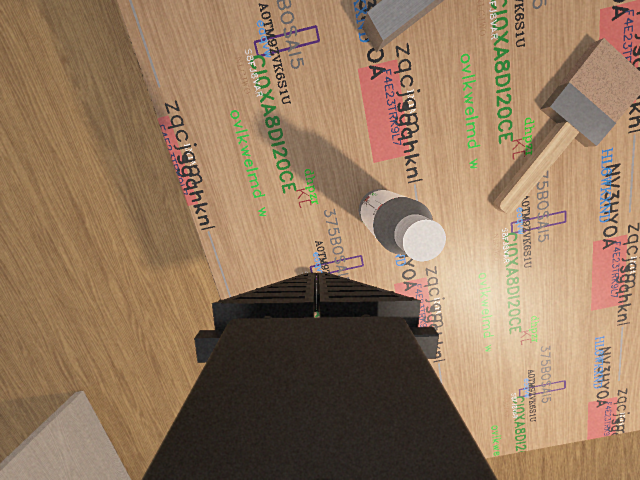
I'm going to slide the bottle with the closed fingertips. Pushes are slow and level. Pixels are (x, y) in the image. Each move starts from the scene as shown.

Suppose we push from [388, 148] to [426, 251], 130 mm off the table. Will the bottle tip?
Yes

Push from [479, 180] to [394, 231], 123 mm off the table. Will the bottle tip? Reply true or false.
true
